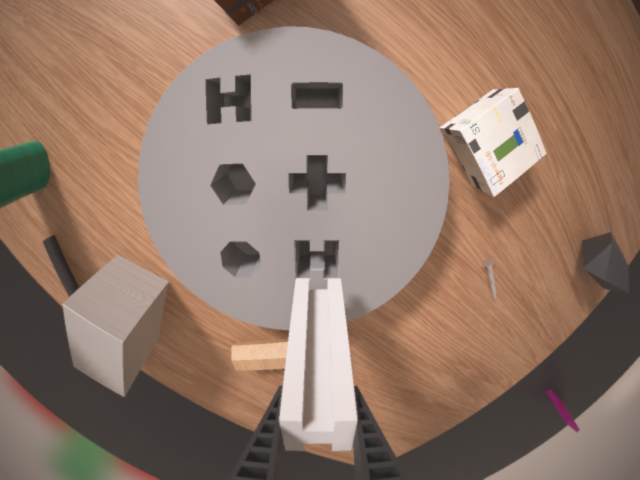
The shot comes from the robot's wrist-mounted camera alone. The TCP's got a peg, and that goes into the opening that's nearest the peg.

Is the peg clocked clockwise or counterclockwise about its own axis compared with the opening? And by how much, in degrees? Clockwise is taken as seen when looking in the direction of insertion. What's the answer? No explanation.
0°

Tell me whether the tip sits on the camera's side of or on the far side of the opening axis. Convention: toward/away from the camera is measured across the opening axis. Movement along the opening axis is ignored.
Far side

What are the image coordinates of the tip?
(318,296)

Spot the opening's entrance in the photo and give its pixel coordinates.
(317,260)

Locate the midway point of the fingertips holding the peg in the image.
(318,391)

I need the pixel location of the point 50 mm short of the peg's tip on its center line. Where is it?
(318,348)

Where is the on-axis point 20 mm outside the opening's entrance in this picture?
(317,274)

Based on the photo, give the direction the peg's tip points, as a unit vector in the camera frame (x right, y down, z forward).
[0.00, -0.38, 0.92]

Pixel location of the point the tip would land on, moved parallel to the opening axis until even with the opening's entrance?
(318,278)

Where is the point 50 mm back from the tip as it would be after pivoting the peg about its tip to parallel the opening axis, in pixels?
(318,348)
